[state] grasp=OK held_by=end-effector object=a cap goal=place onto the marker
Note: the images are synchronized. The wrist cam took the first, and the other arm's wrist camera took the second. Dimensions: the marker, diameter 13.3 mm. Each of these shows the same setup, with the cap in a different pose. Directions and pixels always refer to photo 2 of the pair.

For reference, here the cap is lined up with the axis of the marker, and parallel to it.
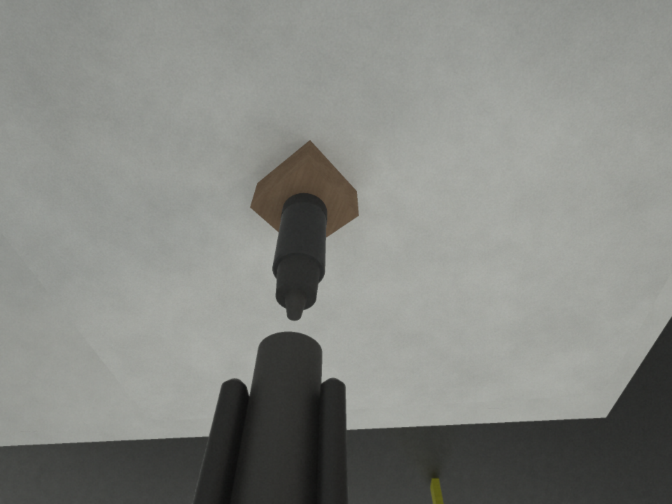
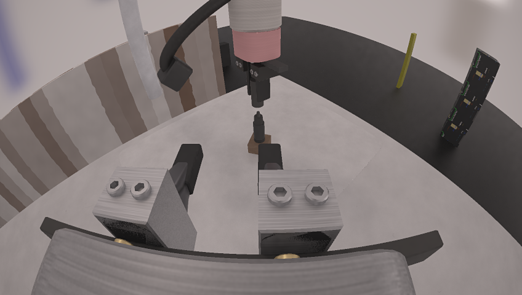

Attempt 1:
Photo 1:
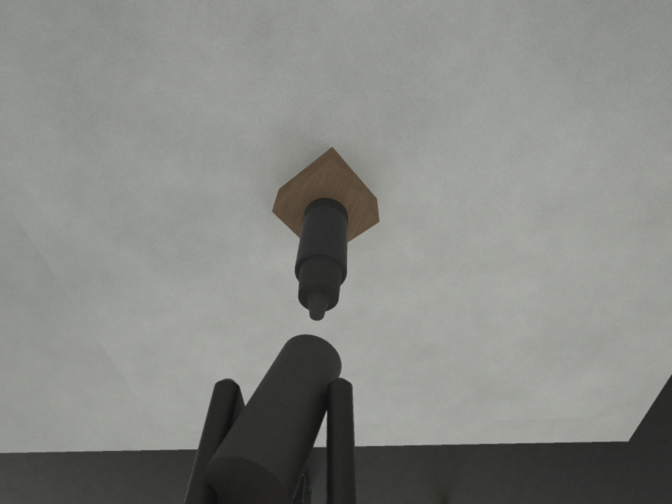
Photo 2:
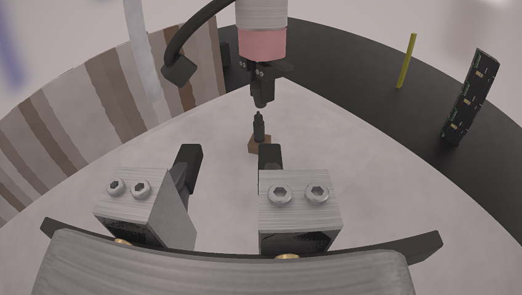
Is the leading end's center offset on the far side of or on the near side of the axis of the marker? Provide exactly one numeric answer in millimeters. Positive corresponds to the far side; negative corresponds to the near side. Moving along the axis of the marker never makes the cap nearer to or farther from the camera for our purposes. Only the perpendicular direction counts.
+1.8

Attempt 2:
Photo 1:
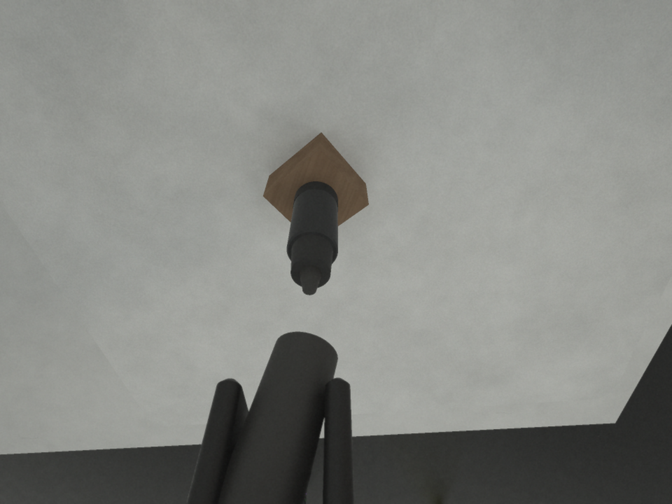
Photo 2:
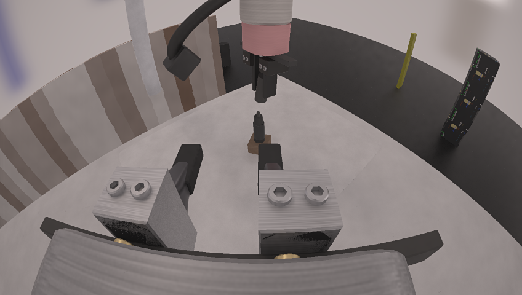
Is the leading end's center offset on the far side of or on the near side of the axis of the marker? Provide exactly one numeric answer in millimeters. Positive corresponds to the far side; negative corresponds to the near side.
+2.6

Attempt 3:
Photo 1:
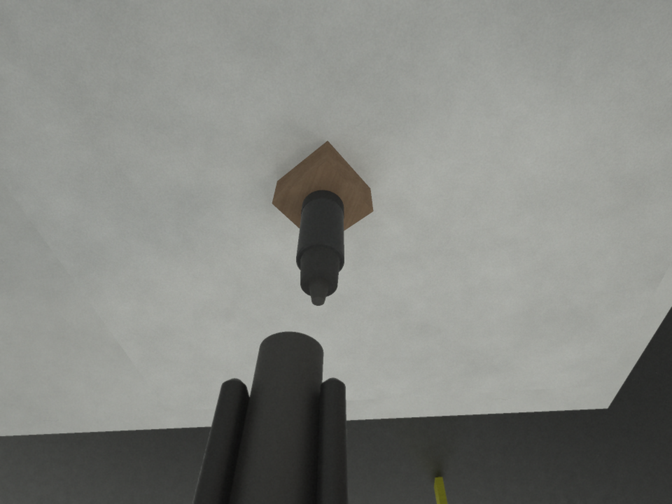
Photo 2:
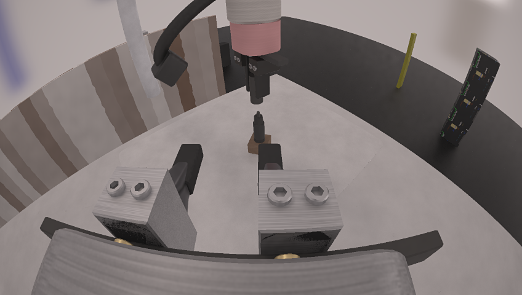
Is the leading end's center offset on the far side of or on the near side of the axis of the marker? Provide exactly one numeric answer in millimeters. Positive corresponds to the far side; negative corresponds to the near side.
-7.4
